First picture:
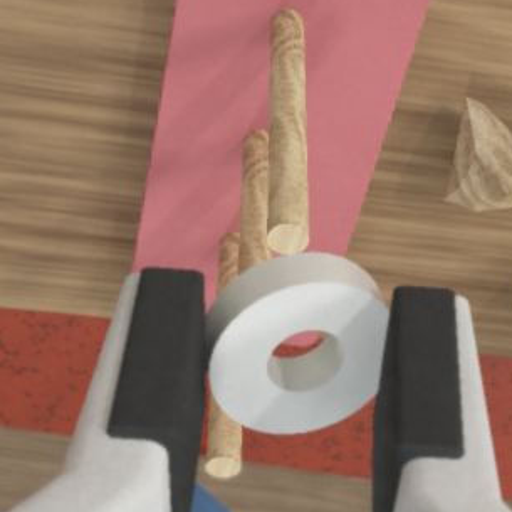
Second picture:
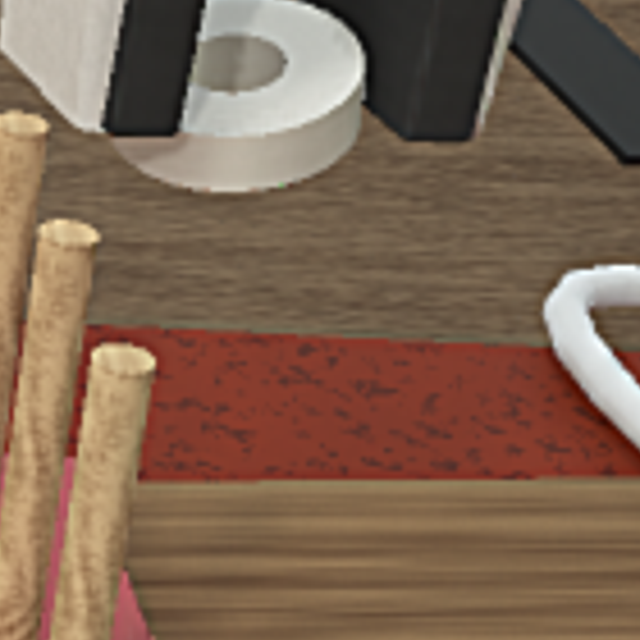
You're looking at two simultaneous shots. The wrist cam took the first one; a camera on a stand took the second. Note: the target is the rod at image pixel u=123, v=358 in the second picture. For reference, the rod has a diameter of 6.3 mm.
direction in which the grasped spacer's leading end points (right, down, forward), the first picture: [-0.29, -0.55, 0.78]
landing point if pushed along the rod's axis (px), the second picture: (181, 432)
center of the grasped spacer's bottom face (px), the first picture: (293, 328)
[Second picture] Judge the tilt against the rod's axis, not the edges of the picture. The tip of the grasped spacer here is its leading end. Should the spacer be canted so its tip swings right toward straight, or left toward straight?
Left
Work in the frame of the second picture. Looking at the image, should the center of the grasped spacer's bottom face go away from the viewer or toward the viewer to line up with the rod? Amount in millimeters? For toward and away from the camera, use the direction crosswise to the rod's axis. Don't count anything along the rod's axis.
away, 14 mm
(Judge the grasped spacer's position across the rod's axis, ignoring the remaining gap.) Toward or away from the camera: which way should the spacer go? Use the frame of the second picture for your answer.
Away from the camera
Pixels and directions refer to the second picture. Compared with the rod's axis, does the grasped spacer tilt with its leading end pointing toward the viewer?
no
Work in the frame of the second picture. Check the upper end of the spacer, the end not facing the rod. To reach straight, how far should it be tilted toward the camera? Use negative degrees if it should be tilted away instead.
-12.8°
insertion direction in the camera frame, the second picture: [-0.05, 0.86, 0.50]
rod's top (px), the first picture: (288, 239)
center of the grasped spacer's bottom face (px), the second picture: (233, 120)
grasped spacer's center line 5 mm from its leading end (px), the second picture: (233, 74)
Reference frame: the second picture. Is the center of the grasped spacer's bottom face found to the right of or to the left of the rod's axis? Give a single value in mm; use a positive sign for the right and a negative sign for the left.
7
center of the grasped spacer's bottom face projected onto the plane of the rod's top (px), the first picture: (292, 160)
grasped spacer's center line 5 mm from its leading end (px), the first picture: (303, 354)
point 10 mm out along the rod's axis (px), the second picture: (137, 268)
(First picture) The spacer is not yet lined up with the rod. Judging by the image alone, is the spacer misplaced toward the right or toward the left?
Toward the right
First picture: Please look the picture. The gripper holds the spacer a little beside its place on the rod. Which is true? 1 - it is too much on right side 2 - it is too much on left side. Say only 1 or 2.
1
